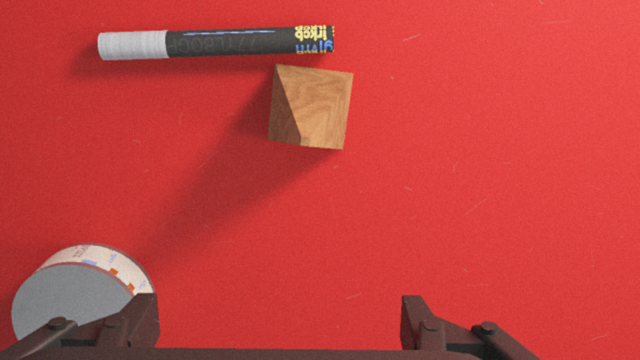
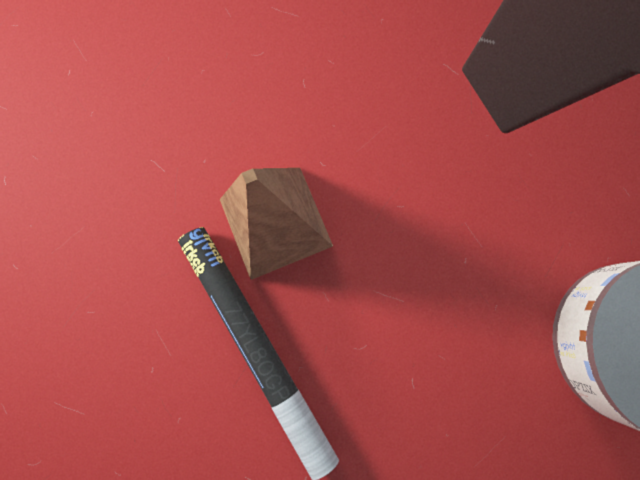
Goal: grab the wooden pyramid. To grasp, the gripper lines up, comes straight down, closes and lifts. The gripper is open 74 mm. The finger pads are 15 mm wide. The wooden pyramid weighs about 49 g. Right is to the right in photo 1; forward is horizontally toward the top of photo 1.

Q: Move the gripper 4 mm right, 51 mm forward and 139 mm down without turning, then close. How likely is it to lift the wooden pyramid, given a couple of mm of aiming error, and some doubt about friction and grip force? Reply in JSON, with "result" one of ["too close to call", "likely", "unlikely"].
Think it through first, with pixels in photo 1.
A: Open fingertips: (233, 82) and (378, 83)
Their height above the table: 71 mm
Way in: clear.
Between the pads: nothing. They close 11 mm to the side of it.
Answer: {"result": "unlikely"}
